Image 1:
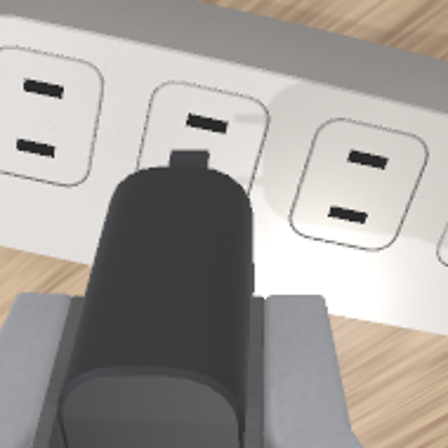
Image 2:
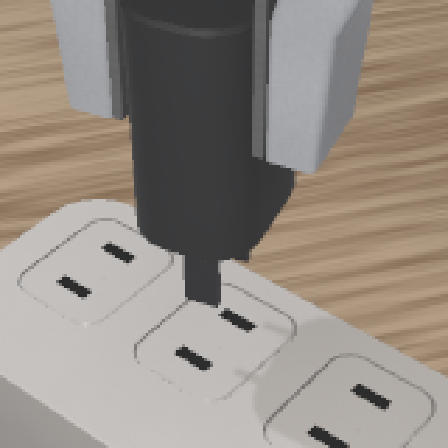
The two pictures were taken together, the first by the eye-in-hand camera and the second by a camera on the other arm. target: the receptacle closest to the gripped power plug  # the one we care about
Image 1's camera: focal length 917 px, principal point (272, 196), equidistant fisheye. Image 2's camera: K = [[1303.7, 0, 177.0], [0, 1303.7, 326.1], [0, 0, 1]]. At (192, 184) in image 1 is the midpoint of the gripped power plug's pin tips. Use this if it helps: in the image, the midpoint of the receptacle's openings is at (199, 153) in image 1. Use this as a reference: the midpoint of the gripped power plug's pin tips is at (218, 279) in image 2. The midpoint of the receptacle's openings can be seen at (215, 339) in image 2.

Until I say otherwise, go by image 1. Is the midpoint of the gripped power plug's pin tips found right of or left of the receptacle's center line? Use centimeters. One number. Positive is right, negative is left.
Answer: -0.05
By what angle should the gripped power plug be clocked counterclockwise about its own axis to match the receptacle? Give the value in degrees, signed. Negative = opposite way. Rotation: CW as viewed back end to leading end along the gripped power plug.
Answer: -15
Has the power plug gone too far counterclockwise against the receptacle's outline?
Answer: Yes
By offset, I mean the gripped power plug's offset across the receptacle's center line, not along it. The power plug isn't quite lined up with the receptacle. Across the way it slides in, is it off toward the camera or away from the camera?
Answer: toward
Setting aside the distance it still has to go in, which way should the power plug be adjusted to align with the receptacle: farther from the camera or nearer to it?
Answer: Farther
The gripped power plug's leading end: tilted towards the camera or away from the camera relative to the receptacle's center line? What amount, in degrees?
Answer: 0°
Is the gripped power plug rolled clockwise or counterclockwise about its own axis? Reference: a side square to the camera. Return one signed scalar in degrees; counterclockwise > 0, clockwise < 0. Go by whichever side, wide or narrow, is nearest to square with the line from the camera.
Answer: 10
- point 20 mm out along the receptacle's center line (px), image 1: (191, 214)
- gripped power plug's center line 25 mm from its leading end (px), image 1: (179, 275)
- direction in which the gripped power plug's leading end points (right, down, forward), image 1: [0.01, -0.55, 0.84]
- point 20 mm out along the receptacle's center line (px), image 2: (214, 259)
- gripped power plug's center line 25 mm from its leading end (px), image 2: (216, 168)
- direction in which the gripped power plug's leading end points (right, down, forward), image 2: [0.04, 0.70, 0.71]
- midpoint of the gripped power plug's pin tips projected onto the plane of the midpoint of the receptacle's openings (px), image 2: (218, 332)
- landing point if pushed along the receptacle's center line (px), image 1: (198, 144)
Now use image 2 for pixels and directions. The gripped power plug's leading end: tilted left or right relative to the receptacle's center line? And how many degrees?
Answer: 0°
